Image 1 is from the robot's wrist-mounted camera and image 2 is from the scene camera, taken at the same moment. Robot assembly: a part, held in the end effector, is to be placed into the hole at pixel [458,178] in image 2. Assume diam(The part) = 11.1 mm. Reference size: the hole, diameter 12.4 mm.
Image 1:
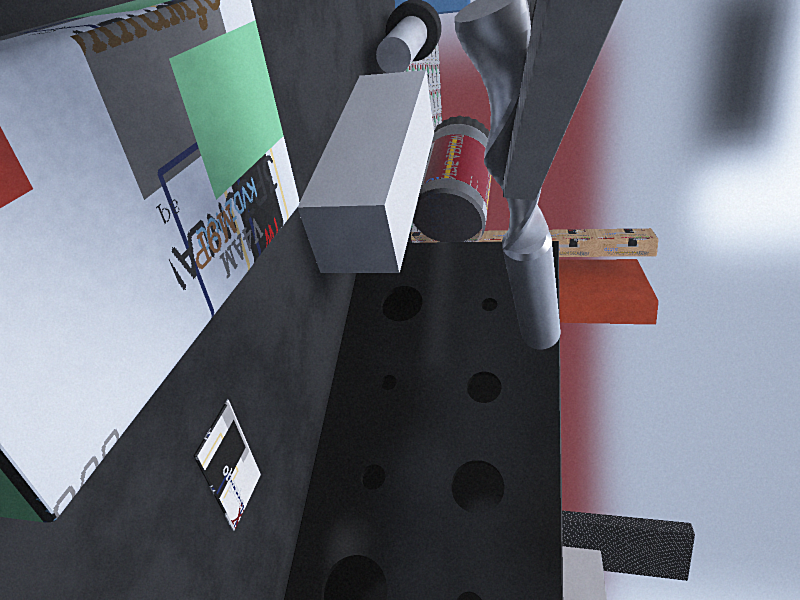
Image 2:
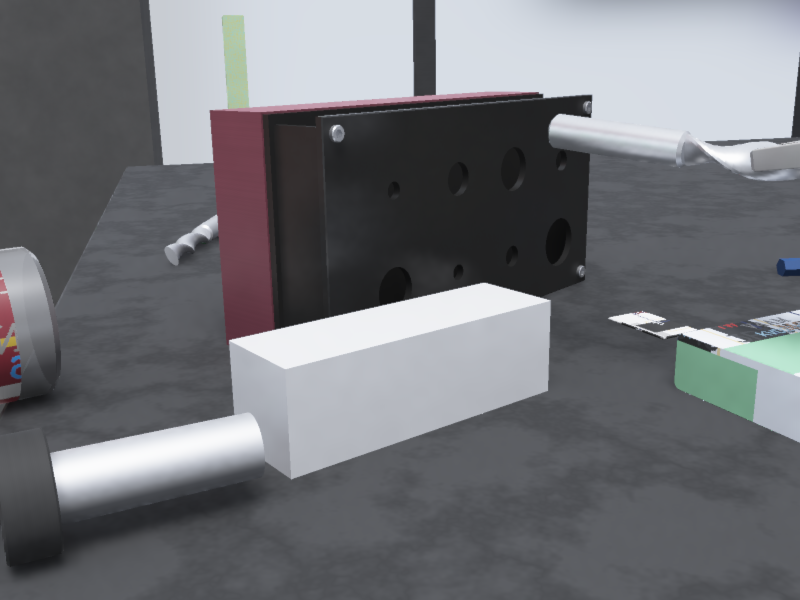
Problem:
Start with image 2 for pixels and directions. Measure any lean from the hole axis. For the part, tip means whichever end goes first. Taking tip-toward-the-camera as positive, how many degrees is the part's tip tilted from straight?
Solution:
2.7 degrees
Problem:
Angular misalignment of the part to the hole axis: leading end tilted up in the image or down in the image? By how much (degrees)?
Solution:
up, 4.8°
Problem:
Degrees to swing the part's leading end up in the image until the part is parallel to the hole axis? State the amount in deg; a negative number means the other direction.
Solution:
-4.8
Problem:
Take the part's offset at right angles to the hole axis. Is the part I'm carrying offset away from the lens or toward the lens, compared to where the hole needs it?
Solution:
It's offset toward the lens.
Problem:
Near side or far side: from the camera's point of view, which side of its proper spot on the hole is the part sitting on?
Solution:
Near side
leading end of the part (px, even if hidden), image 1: (540, 334)
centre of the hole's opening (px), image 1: (484, 387)
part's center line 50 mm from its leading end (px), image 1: (524, 226)
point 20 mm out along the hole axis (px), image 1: (480, 361)
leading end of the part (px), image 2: (554, 130)
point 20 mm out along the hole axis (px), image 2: (503, 183)
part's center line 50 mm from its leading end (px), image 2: (700, 151)
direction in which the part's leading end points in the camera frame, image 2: [-0.76, -0.24, 0.60]
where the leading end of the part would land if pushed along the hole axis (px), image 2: (460, 126)
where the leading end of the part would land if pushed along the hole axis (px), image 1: (538, 391)
